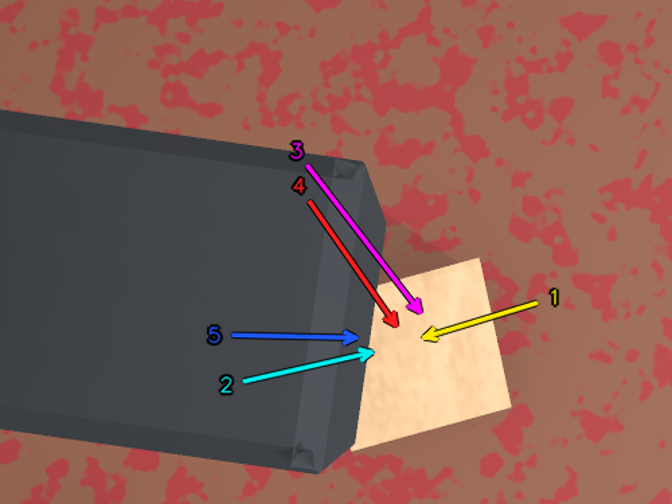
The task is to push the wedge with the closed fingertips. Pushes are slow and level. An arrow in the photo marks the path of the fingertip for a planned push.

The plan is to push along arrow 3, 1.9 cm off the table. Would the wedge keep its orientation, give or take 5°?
No
